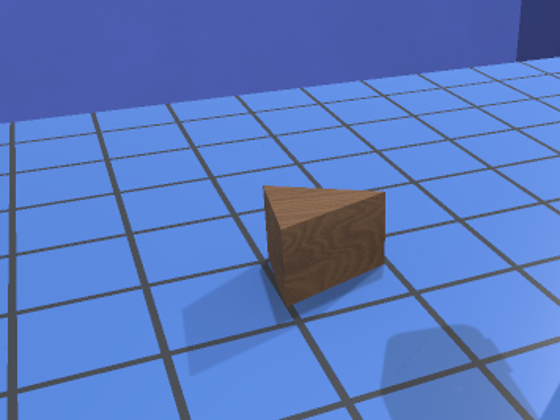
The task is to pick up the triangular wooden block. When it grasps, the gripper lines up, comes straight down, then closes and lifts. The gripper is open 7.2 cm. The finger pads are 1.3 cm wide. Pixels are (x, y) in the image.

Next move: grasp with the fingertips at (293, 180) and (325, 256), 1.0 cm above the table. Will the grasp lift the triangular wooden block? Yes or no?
No
